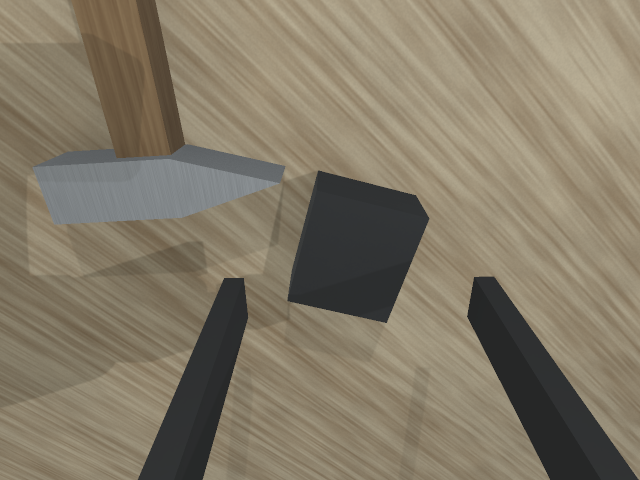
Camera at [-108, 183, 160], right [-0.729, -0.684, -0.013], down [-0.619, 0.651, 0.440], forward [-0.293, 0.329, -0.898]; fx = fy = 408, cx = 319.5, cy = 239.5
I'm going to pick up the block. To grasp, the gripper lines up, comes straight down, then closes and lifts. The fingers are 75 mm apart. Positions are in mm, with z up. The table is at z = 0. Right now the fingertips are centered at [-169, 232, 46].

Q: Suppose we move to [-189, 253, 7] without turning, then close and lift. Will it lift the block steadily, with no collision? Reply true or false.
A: false

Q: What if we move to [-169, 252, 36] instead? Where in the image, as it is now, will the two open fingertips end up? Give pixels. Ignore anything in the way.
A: [216, 315] and [417, 314]
